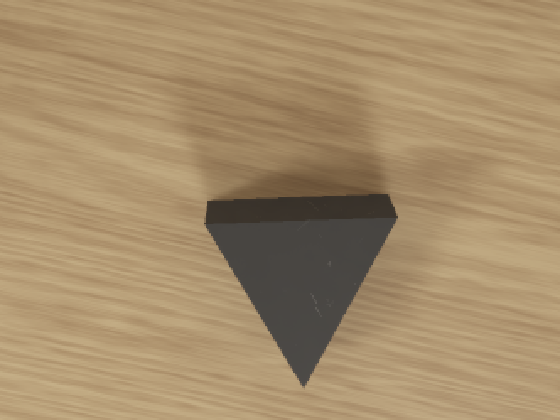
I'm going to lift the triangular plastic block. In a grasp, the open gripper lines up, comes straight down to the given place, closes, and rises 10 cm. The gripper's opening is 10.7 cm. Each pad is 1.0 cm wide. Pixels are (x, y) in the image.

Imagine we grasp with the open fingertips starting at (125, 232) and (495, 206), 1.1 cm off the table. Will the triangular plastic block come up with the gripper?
Yes
